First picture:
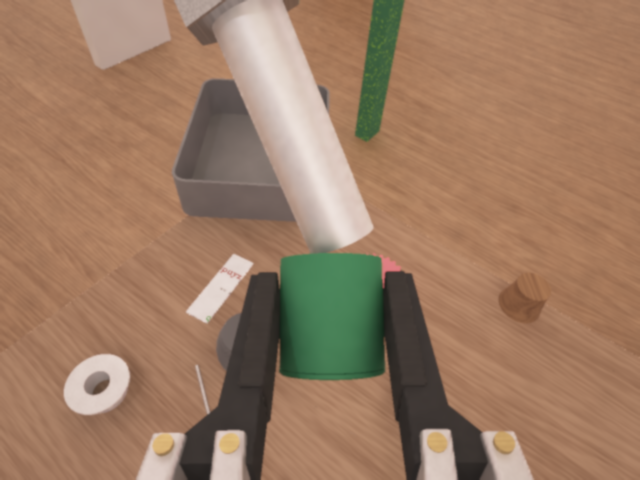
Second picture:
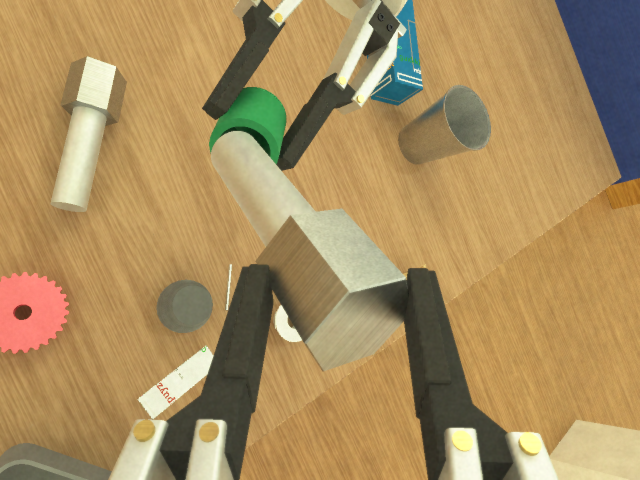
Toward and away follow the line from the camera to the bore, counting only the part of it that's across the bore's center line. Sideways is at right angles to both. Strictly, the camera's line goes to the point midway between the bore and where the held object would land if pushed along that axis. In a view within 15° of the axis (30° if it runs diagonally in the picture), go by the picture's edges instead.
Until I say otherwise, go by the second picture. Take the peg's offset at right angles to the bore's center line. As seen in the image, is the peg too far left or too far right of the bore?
Too far left
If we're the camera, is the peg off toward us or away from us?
toward us
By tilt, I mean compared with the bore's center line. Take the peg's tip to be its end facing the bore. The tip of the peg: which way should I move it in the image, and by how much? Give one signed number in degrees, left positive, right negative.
-28°
